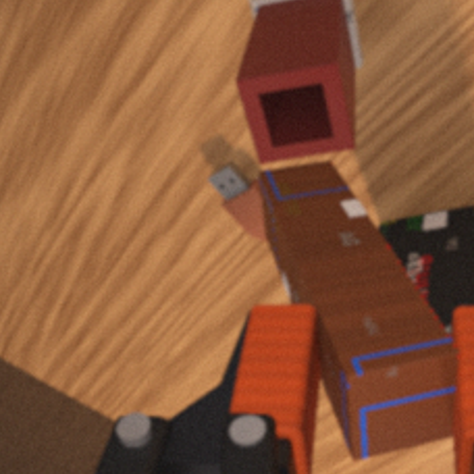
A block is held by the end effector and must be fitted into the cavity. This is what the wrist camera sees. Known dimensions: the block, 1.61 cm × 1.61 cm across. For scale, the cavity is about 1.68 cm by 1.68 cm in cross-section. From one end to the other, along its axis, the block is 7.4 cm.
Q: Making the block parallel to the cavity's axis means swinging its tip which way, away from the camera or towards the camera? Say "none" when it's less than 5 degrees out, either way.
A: Towards

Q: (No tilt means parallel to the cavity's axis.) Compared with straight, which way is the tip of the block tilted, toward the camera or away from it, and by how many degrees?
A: Away from the camera, 13°

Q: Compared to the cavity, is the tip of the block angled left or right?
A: Left.

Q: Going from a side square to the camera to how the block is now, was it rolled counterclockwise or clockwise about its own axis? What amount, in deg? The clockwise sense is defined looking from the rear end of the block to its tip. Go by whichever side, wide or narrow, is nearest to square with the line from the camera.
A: Clockwise, 20 degrees

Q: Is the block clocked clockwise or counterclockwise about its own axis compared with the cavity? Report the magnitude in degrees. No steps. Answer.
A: Clockwise, 9 degrees

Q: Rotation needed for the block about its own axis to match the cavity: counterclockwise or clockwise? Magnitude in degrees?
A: Counterclockwise, 9 degrees
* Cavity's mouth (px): (296, 116)
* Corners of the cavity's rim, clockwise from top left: (257, 94), (322, 82), (334, 137), (272, 147)
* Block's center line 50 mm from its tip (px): (358, 318)
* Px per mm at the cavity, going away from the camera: 3.3
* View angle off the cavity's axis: 29 degrees
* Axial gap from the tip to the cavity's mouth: 36.1 mm
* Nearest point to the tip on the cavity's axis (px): (286, 195)
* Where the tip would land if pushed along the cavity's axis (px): (305, 119)
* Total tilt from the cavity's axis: 19 degrees
